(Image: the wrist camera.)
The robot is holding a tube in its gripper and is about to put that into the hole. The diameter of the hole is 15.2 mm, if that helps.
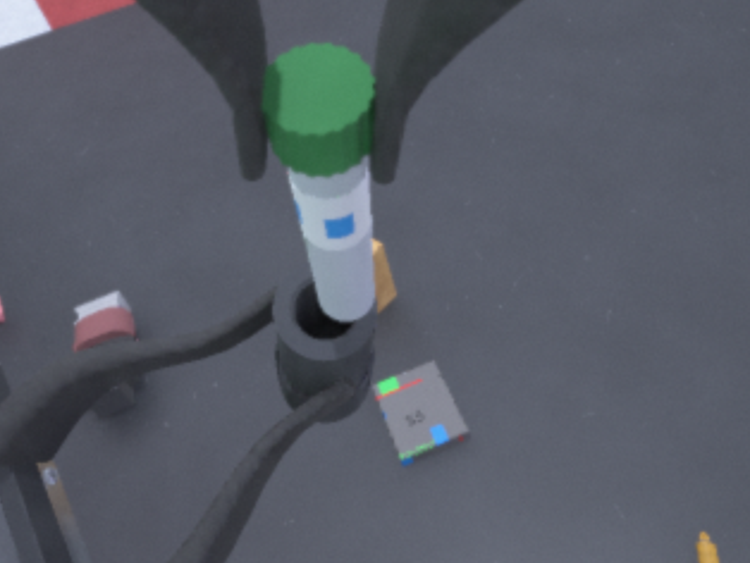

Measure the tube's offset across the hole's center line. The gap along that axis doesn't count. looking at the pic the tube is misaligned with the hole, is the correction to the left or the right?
to the left

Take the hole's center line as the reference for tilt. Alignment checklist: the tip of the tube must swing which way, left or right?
left

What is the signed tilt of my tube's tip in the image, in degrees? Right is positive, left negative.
5°

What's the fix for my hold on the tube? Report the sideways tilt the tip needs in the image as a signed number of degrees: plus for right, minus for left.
-5°
